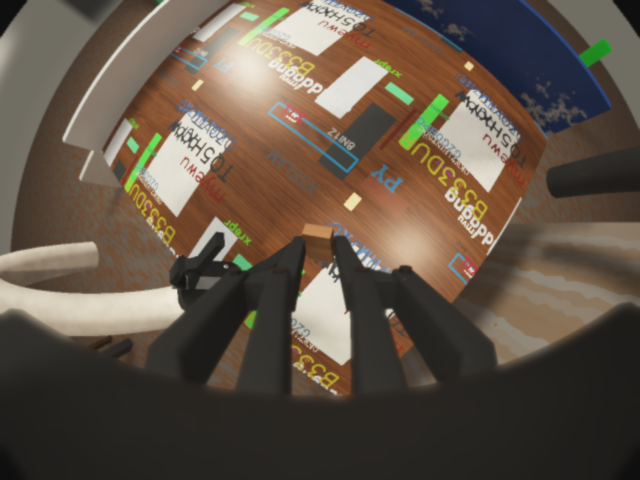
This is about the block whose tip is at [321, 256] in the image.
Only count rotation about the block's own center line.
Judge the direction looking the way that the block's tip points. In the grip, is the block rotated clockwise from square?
Yes
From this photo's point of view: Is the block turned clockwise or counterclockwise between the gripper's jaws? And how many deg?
Clockwise, 16°
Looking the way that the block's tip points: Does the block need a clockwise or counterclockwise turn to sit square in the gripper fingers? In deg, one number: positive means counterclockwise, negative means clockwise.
16
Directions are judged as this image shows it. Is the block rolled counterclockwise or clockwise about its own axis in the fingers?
Clockwise
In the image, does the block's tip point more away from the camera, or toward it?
Away
